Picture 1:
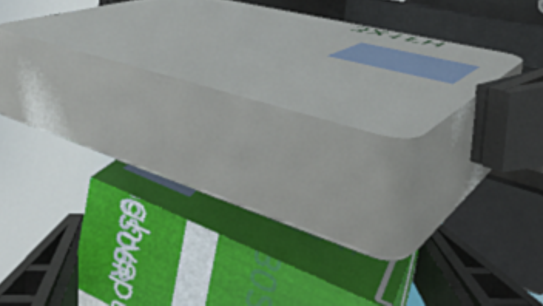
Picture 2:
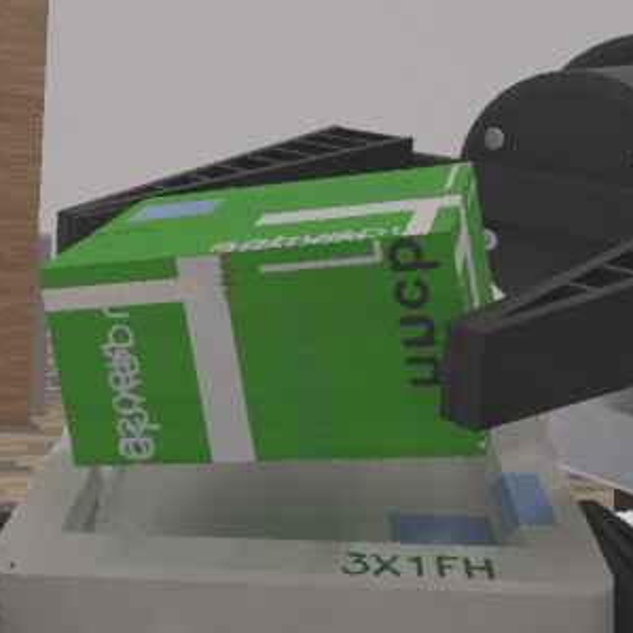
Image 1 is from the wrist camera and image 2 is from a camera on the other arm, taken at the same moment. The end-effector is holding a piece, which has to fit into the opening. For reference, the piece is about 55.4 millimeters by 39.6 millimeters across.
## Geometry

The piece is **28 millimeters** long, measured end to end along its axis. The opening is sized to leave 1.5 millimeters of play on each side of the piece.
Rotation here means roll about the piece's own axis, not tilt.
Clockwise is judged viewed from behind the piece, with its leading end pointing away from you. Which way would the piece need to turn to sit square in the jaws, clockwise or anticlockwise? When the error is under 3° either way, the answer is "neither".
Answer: Clockwise
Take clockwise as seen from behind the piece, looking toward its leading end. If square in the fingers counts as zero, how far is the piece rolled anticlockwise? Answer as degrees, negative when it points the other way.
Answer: 25
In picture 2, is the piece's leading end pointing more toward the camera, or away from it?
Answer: Away
